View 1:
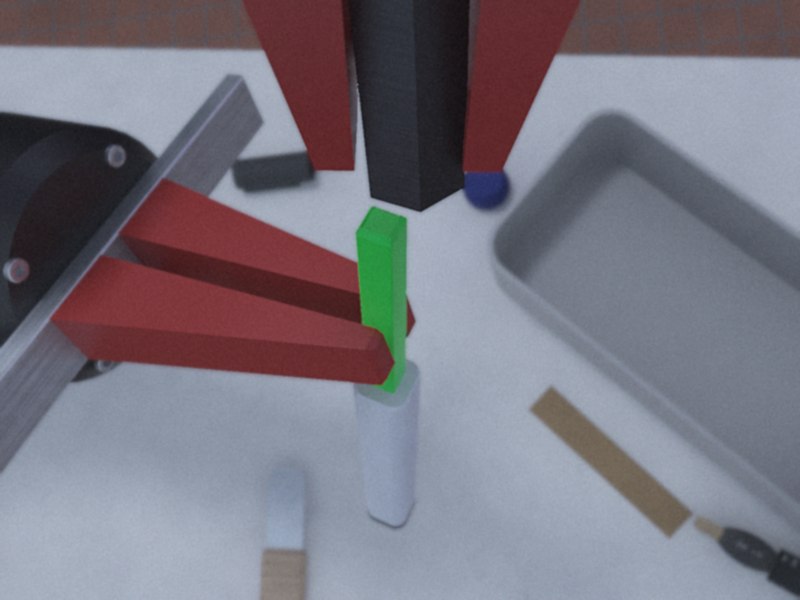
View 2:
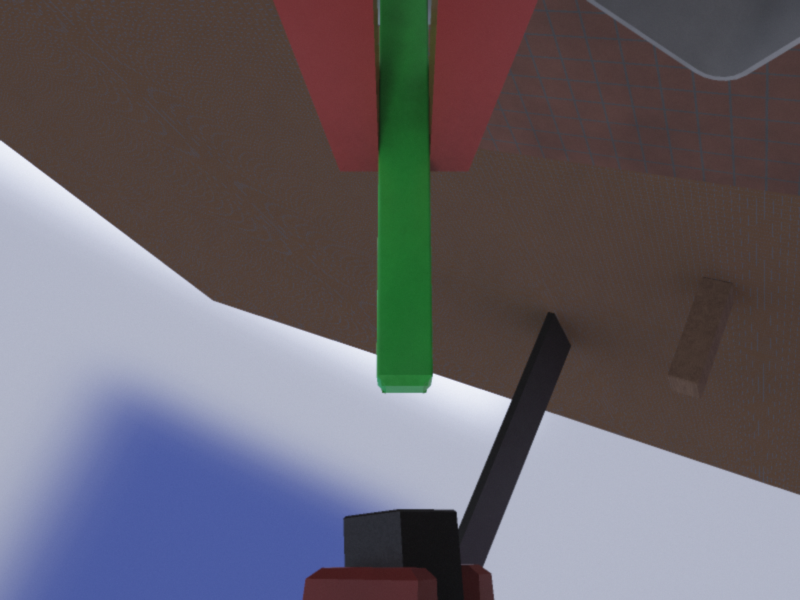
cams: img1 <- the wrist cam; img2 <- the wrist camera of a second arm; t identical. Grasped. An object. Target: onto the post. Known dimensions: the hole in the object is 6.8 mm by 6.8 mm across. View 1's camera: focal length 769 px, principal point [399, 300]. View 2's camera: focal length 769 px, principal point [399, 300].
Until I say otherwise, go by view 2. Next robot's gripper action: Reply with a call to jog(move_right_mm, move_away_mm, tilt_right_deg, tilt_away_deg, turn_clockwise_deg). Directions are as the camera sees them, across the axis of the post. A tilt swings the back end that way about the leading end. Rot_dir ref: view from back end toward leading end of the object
jog(0.5, -5.6, -3, 4, 0)
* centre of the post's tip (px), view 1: [381, 222]
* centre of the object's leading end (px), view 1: [414, 175]
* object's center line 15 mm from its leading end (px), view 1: [410, 85]
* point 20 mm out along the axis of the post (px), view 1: [378, 128]
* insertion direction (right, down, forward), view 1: [0.00, 0.53, 0.85]
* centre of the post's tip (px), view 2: [404, 389]
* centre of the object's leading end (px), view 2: [400, 516]
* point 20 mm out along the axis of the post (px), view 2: [404, 573]
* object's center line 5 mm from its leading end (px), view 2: [402, 561]
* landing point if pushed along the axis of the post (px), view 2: [400, 398]
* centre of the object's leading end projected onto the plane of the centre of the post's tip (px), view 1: [413, 236]
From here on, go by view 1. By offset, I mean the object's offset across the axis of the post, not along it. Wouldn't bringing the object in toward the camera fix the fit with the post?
No
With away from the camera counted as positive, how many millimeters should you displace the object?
2.8 mm
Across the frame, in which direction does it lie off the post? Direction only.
right
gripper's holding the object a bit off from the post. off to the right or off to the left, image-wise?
to the right
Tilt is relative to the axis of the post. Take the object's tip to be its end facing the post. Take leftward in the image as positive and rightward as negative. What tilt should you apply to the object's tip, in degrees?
3°
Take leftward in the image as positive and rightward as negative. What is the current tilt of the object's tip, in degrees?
-3°
